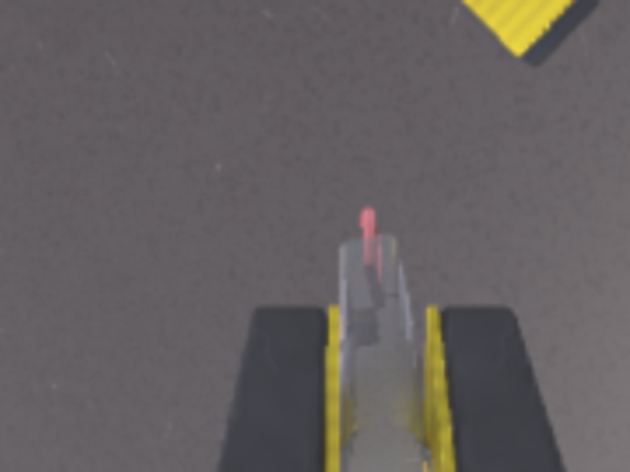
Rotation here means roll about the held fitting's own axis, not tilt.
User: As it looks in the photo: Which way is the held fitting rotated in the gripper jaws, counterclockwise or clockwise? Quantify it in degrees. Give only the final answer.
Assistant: 12° counterclockwise

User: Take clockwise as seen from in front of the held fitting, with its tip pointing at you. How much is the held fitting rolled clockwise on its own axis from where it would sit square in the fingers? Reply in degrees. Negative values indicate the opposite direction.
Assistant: 12

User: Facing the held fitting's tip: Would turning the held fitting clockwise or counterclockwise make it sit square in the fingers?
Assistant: Counterclockwise

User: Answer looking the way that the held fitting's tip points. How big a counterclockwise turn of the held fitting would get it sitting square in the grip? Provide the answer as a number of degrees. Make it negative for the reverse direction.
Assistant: -12
